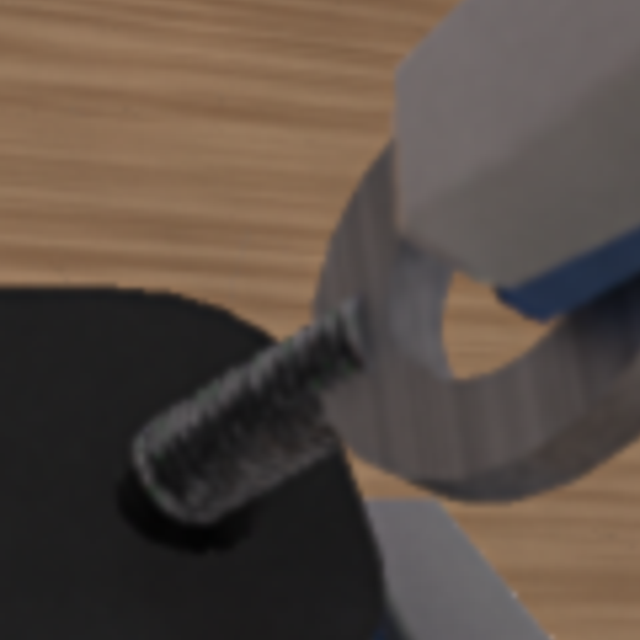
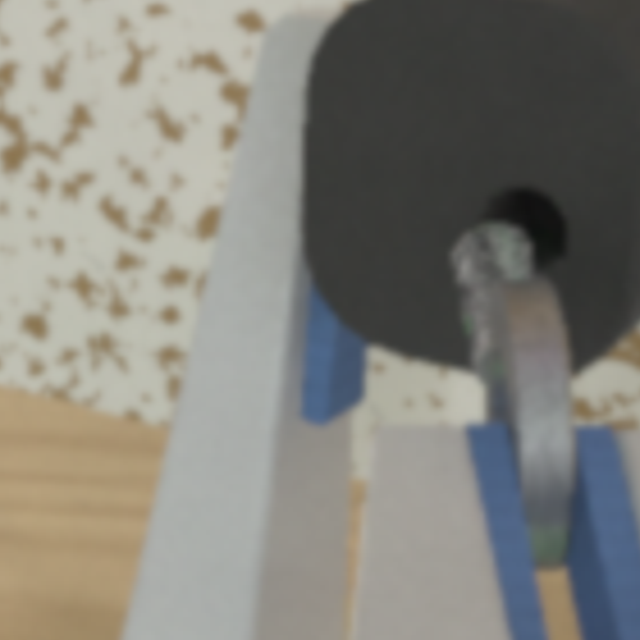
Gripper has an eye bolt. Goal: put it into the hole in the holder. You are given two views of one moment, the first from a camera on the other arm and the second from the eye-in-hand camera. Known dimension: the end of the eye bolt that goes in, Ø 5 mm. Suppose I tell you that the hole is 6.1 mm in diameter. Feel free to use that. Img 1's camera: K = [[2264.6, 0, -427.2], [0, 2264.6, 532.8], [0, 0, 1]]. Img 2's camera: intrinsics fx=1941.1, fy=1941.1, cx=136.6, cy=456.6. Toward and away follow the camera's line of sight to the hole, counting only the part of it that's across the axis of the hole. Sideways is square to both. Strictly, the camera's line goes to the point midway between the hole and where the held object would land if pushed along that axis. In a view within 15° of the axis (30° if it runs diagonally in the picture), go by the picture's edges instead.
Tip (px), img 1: [176, 473]
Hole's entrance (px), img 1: [187, 500]
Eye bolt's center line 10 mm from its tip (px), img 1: [355, 366]
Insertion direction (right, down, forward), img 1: [0.00, 0.70, 0.71]
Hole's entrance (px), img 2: [523, 232]
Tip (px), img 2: [491, 253]
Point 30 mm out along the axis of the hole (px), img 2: [310, 389]
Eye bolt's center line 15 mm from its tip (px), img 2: [520, 396]
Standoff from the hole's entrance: 2.5 mm
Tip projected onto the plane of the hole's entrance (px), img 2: [506, 242]
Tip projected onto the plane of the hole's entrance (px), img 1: [165, 515]

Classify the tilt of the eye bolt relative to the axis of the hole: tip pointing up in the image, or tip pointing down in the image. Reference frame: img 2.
Up

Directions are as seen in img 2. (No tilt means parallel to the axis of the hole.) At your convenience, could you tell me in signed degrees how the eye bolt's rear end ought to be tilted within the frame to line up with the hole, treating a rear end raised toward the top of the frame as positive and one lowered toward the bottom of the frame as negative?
+14°

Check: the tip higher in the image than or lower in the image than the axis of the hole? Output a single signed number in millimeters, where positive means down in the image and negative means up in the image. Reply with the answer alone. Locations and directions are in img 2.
0.9

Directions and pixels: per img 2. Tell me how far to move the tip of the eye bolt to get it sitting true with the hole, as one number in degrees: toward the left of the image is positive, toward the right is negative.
-30°

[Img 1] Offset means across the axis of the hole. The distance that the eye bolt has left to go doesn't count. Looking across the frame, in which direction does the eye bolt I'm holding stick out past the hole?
To the left.

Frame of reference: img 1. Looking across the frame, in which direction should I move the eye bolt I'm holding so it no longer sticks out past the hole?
To the right.
